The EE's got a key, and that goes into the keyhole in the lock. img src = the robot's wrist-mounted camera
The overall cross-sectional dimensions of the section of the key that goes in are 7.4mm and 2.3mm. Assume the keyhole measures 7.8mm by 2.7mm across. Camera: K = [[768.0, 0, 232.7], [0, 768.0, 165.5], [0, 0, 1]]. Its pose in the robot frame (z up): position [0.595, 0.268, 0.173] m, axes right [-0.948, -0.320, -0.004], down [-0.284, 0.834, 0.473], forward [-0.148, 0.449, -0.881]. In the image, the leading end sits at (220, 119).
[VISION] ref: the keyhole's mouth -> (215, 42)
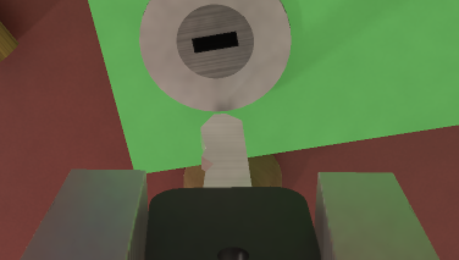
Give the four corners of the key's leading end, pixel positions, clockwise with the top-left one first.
(213, 113), (226, 113), (226, 125), (213, 125)
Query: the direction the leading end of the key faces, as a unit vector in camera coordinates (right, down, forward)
[-0.05, -0.46, 0.89]
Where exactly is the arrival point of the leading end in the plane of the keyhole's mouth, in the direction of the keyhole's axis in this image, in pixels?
(220, 115)
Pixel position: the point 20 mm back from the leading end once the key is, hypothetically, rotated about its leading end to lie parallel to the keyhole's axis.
(217, 173)
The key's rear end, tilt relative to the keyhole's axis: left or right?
Right
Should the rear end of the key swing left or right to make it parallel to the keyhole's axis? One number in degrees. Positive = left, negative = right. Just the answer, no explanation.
3
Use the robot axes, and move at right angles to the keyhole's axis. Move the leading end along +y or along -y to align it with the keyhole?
-y
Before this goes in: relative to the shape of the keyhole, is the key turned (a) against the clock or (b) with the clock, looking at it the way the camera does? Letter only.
b
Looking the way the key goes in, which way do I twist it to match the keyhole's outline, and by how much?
Counterclockwise, 11°
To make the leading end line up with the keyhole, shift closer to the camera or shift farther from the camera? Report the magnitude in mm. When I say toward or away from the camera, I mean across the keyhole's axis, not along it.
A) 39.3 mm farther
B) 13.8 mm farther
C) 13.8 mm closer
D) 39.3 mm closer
C
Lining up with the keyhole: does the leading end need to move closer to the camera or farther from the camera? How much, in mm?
13.8 mm closer
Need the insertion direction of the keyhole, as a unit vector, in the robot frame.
[0.00, 0.00, -1.00]
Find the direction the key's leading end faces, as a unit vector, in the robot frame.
[0.05, 0.03, -1.00]
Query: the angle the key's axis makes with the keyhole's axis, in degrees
3
